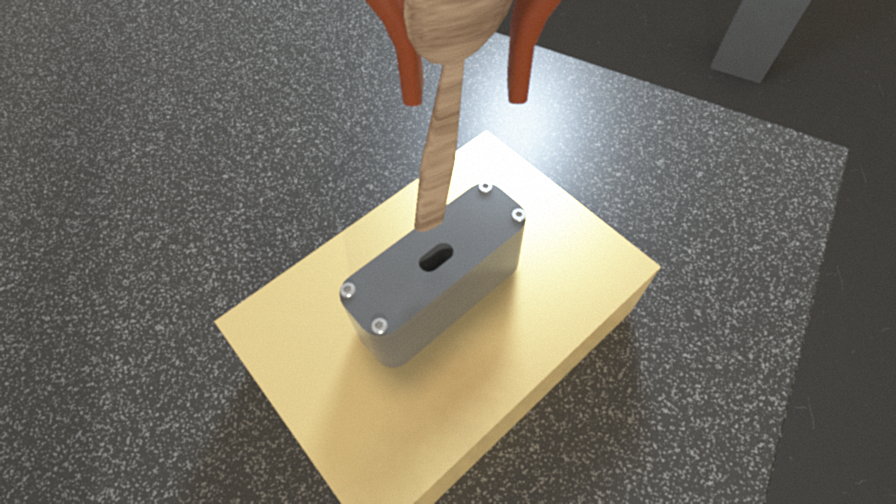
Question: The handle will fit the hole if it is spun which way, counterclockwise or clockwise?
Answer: counterclockwise

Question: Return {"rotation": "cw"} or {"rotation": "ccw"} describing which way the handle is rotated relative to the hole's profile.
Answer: {"rotation": "cw"}

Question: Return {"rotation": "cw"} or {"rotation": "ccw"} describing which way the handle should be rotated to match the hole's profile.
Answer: {"rotation": "ccw"}

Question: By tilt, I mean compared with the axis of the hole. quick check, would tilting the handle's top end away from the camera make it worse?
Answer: no

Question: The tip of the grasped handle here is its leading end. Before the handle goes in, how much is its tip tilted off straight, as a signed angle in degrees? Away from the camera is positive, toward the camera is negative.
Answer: +8°

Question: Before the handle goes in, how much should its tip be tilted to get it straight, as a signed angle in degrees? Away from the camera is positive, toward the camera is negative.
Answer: -8°

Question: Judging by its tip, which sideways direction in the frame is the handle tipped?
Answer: Left

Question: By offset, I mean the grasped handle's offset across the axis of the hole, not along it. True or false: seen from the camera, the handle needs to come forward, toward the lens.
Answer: True

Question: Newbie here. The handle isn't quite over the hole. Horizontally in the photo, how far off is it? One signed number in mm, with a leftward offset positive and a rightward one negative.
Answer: +2.0 mm

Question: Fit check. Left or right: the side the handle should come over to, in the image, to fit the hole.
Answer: Right

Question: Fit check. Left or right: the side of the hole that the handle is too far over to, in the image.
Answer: Left

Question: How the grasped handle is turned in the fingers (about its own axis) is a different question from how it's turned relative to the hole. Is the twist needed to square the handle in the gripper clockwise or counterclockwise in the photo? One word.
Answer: clockwise

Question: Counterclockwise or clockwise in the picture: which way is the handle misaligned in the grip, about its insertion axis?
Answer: counterclockwise
